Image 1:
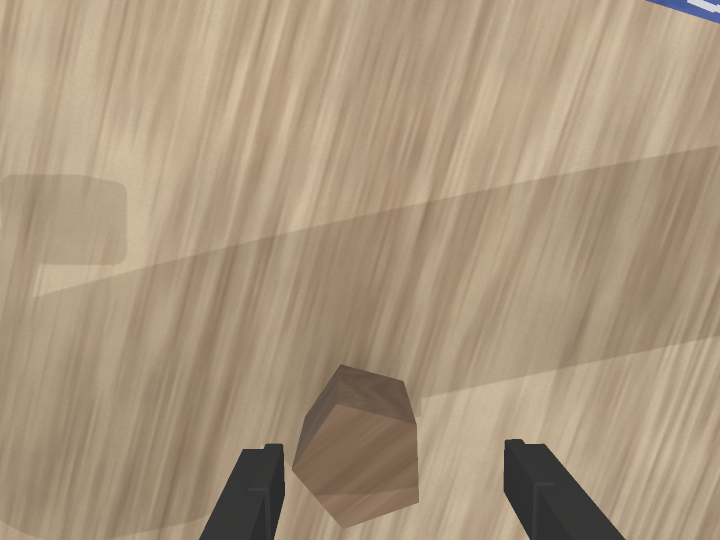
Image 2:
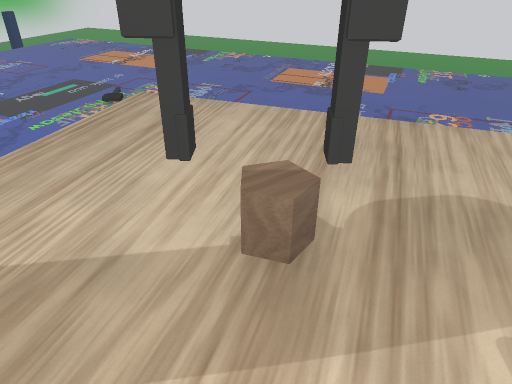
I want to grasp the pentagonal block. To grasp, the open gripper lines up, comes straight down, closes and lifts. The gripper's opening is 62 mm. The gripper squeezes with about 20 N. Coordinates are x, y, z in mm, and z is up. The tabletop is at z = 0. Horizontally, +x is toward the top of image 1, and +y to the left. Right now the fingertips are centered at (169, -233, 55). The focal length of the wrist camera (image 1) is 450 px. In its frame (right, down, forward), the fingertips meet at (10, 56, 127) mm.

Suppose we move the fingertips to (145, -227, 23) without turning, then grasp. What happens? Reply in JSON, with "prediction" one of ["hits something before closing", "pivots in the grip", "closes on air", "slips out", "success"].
{"prediction": "success"}

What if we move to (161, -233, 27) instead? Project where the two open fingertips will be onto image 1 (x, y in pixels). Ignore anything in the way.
(297, 447) and (475, 444)

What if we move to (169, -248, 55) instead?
(336, 469) and (554, 465)

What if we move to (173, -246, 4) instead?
(338, 389) and (494, 387)

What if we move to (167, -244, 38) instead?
(328, 446) and (519, 443)

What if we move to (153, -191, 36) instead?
(168, 482) and (356, 478)

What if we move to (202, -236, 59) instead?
(292, 360) and (525, 356)

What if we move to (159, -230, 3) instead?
(298, 420) and (452, 418)

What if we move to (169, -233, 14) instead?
(301, 408) and (467, 405)
